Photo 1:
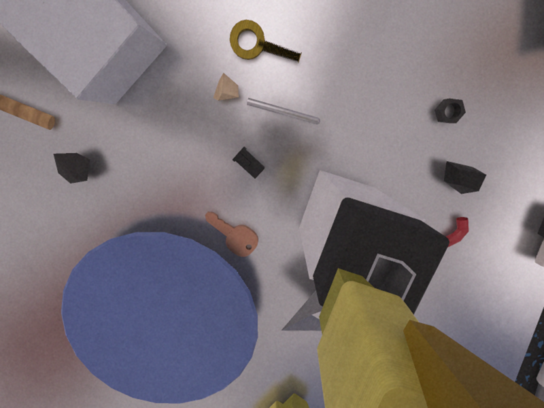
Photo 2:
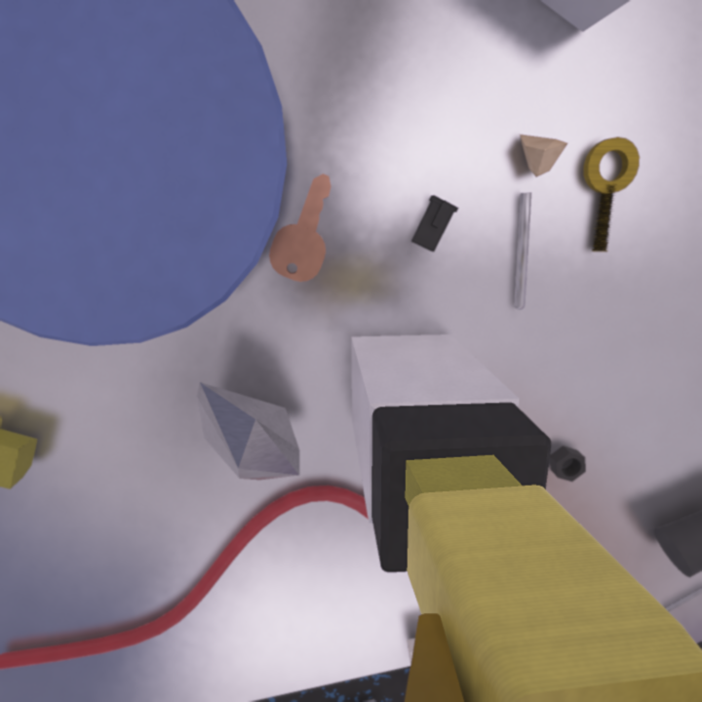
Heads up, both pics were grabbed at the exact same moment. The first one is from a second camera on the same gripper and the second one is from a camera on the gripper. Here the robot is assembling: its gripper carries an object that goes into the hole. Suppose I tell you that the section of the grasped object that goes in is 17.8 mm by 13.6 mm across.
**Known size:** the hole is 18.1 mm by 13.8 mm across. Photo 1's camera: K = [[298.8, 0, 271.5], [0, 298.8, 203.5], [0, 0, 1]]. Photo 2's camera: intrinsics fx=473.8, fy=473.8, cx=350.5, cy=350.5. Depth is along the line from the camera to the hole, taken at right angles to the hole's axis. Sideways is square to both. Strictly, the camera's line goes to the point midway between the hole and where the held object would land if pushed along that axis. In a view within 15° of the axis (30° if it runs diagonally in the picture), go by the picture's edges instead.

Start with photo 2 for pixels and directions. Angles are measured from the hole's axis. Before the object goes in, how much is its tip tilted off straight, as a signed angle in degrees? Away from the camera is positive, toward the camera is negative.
+2°

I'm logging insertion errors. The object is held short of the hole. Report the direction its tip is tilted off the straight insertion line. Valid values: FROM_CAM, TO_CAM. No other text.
FROM_CAM

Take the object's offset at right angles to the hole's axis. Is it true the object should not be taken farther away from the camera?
No

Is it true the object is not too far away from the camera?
Yes
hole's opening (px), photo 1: [387, 284]
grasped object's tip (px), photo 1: [348, 299]
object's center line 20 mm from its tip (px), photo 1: [363, 337]
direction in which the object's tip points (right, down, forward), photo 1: [0.06, -0.19, 0.98]
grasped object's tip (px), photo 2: [448, 488]
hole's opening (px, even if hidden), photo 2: [451, 521]
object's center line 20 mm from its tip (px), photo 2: [488, 551]
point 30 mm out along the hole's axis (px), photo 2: [499, 631]
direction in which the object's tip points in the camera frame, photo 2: [-0.12, -0.23, 0.97]
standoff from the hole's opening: 10.1 mm
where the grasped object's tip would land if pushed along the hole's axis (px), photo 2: [436, 462]
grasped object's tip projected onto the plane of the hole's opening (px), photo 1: [341, 283]
